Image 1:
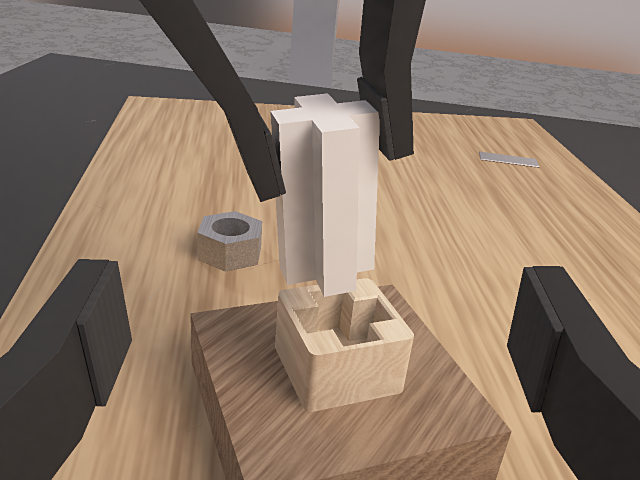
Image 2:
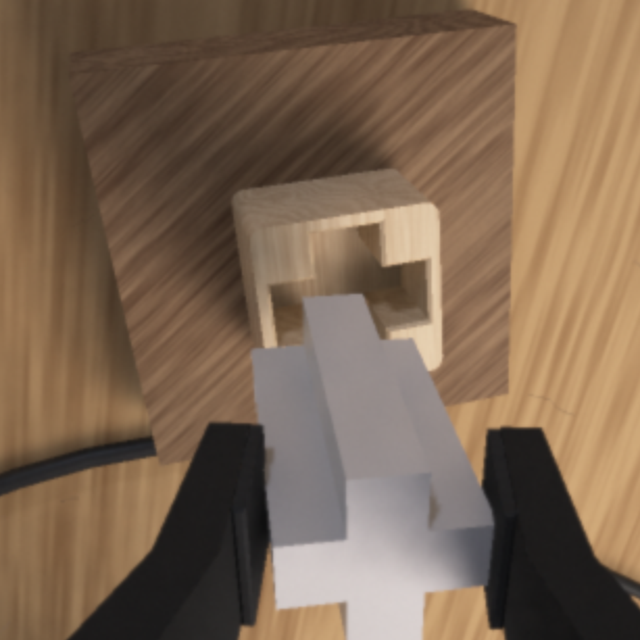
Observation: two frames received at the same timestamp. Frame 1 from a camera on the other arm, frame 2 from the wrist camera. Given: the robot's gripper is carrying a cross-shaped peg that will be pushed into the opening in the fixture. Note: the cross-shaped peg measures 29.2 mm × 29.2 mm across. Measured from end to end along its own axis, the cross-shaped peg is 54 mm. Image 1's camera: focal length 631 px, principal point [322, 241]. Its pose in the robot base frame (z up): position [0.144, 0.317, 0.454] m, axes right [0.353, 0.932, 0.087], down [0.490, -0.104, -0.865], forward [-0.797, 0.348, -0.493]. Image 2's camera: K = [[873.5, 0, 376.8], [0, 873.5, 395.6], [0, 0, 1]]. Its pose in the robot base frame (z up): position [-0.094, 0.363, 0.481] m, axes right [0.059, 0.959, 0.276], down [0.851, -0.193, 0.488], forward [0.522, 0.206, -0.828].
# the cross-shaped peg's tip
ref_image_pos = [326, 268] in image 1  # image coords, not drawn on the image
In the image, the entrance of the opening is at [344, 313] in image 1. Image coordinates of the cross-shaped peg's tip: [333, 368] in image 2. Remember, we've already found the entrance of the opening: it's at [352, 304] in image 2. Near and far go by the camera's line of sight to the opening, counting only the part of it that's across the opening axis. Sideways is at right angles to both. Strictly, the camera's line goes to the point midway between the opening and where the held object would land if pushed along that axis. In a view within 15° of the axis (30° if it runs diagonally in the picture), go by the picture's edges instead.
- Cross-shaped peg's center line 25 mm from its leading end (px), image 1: [325, 200]
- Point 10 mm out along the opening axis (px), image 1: [347, 289]
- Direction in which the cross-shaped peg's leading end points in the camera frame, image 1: [0.01, 0.85, 0.53]
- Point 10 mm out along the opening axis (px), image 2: [365, 325]
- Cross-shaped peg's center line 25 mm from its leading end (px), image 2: [354, 445]
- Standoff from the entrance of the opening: 21.0 mm
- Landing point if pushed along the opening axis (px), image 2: [309, 320]
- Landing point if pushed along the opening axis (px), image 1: [321, 320]

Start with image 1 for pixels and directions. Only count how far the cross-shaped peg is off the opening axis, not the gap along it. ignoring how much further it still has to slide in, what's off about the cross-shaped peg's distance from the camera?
it's too close

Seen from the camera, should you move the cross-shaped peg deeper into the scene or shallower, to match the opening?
Deeper

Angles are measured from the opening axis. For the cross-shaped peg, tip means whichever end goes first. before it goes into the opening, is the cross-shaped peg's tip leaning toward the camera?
no

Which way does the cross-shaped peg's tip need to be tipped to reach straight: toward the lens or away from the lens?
Toward the lens, by 3°.

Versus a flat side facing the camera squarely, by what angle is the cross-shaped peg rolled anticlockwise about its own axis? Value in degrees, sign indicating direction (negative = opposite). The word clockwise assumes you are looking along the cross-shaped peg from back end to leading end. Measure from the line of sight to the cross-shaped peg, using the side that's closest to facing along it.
+16

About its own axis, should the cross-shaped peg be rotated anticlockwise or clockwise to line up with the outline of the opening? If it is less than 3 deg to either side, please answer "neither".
Anticlockwise

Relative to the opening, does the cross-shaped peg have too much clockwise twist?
Yes.

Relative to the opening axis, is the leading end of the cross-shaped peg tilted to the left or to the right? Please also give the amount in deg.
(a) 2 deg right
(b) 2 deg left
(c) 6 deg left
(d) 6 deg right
d

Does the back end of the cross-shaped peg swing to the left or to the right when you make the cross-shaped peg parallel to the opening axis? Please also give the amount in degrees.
Right, 6 deg

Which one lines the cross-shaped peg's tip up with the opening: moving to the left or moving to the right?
Right

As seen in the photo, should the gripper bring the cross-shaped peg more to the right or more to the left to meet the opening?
It should bring it more to the right.

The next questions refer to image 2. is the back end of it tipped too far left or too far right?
left

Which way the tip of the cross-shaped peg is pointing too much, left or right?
It points too much to the right.
